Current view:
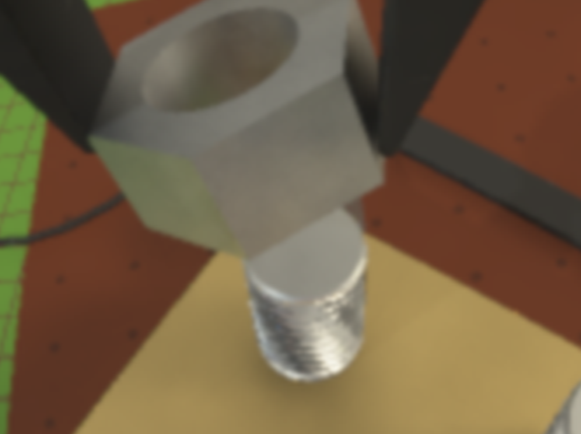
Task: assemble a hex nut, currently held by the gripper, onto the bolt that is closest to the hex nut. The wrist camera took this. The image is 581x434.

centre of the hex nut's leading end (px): [268, 157]
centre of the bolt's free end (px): [304, 246]
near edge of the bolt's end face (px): [309, 297]
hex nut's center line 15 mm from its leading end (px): [232, 84]
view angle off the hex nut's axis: 53 deg
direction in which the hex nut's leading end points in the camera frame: [0.29, 0.58, 0.76]
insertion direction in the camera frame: [0.00, 0.45, 0.89]
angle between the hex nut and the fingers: 30 deg
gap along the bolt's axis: 26.5 mm
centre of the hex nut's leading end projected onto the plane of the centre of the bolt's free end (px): [278, 246]
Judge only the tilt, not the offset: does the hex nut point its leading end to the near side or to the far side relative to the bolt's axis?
near side
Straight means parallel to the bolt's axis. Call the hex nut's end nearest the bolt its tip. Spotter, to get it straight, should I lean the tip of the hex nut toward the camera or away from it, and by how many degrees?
Away from the camera, 12°
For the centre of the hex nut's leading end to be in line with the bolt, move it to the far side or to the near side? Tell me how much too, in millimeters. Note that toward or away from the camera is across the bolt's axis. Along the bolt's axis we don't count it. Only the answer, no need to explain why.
0.6 mm to the near side
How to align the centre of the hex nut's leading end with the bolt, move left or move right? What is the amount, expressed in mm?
4.8 mm right
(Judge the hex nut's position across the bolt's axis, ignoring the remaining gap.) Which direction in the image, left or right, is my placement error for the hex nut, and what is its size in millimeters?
Left, 4.8 mm
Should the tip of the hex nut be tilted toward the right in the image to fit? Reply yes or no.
no
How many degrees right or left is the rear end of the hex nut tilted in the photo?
16° left.
